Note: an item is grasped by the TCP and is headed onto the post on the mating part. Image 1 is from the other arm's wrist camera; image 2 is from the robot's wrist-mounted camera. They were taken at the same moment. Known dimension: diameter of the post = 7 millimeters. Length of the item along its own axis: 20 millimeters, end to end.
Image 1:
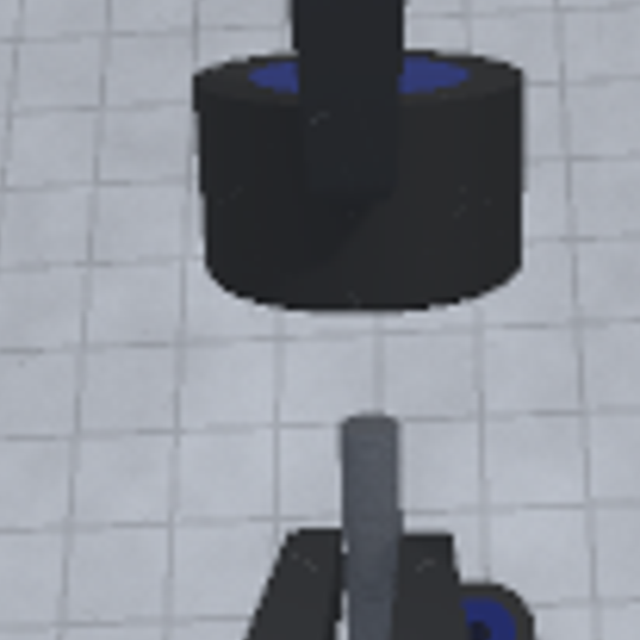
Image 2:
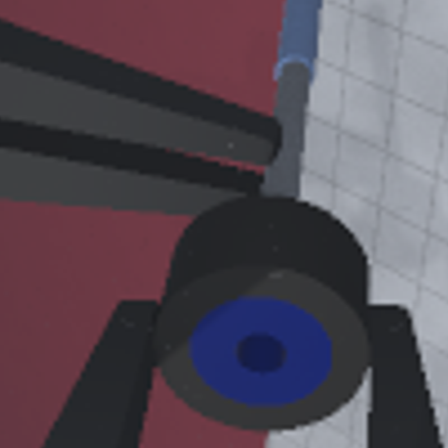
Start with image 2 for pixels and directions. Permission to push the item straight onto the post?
Yes. It's lined up and straight, so slide it straight on.
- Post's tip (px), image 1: [369, 424]
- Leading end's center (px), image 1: [365, 268]
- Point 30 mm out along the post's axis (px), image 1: [361, 157]
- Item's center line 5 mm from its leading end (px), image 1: [363, 222]
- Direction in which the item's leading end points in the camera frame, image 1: [0.00, 0.90, 0.44]
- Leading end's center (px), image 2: [270, 276]
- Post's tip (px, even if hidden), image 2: [277, 217]
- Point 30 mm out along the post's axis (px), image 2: [265, 319]
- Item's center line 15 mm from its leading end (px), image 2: [263, 331]
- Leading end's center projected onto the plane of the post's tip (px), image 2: [277, 217]
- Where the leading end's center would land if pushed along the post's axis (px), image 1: [369, 424]
